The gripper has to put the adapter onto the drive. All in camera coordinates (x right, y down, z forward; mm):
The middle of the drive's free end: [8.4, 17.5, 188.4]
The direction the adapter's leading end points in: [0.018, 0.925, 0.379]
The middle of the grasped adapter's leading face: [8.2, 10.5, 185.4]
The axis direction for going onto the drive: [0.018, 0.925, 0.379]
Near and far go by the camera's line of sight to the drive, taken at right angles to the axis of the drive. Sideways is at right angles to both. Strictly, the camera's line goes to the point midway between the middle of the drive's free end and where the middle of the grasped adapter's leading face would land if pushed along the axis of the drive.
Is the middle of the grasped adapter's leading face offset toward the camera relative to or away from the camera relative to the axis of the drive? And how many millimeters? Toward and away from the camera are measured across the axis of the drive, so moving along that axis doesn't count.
0 mm

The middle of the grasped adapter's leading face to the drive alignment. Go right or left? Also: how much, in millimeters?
0 mm

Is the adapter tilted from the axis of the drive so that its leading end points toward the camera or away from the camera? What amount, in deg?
0 degrees
